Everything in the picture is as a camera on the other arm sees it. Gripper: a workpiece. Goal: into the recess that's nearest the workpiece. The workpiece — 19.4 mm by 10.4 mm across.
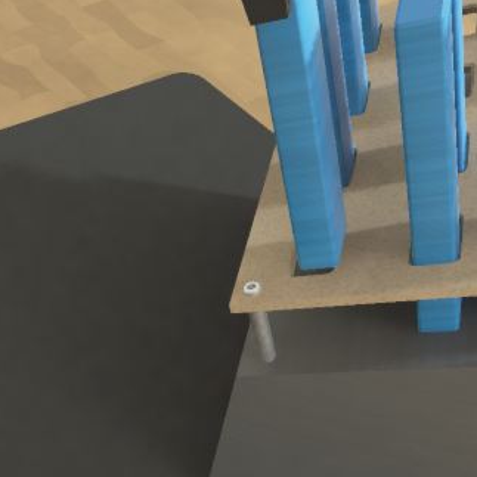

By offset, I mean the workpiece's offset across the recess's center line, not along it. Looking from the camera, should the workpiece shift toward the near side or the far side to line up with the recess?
Far side
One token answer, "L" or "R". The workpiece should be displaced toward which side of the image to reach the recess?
L
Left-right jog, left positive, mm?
2.4 mm
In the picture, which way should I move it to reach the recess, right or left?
left
